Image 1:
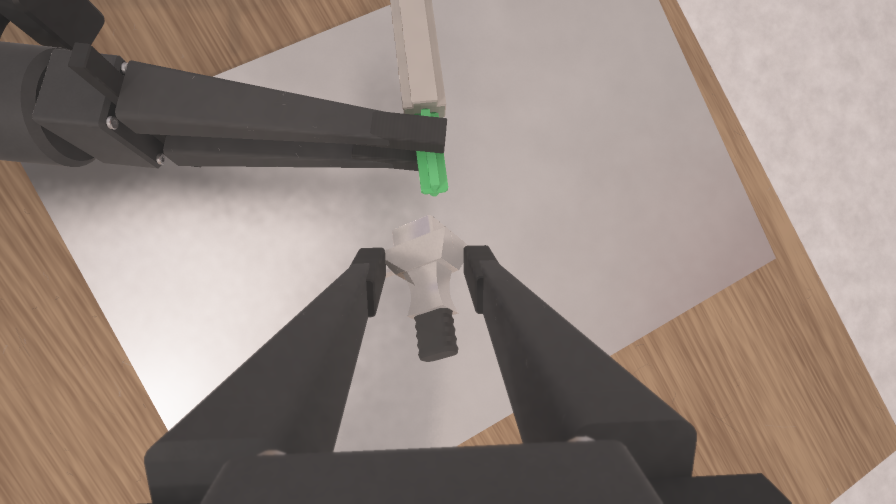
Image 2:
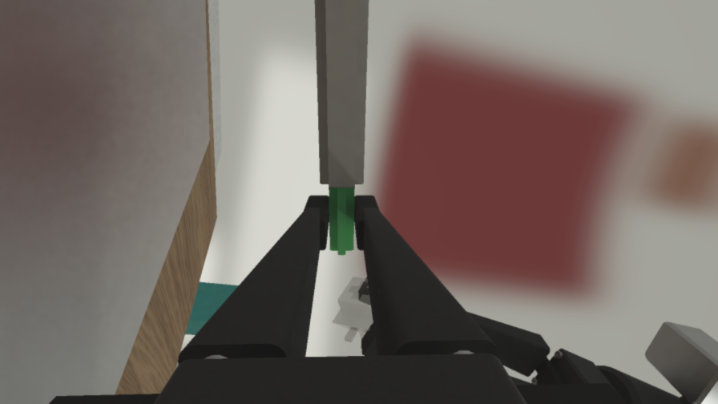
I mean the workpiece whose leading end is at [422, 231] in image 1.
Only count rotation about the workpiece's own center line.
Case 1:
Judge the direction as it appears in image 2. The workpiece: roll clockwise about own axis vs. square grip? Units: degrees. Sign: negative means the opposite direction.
30.1
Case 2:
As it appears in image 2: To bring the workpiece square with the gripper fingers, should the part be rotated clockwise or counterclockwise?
Counterclockwise
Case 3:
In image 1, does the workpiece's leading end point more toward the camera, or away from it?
Away
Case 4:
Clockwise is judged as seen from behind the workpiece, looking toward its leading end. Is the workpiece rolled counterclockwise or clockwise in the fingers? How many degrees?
Counterclockwise, 30.1 deg
